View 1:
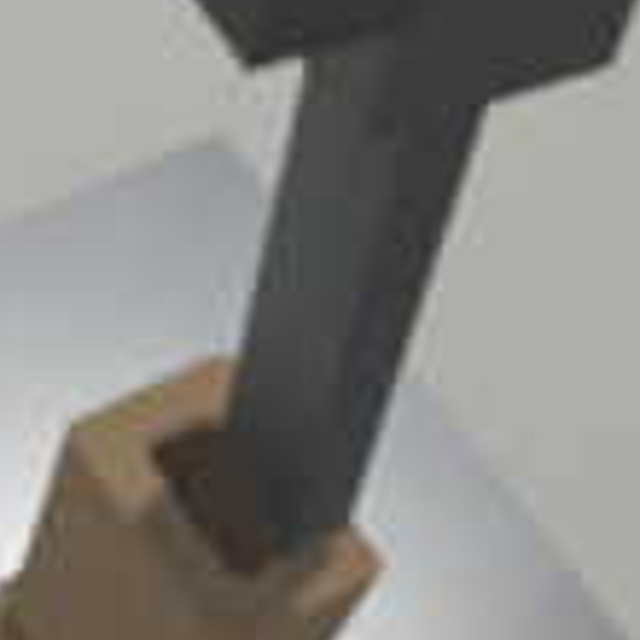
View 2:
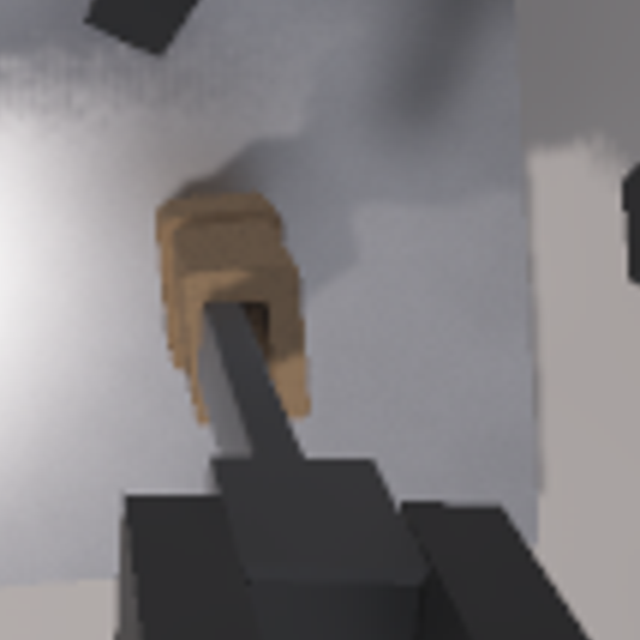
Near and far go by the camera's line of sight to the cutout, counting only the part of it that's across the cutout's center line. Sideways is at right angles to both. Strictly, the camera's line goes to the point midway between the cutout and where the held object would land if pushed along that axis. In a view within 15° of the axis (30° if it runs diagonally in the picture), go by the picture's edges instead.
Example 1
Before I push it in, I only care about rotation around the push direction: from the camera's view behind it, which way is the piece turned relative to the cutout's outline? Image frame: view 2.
Clockwise
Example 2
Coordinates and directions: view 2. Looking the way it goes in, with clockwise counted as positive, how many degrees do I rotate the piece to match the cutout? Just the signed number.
-8
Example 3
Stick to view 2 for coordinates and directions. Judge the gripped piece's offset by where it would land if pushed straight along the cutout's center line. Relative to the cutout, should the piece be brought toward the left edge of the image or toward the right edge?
It should be brought toward the right edge.
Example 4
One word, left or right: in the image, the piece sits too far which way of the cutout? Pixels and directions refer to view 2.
left
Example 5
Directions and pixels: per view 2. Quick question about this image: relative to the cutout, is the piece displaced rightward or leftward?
It's displaced leftward.
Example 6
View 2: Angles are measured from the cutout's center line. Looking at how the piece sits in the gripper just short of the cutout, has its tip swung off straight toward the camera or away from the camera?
Its tip has swung 7° toward the camera.
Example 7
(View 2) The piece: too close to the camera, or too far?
Too close
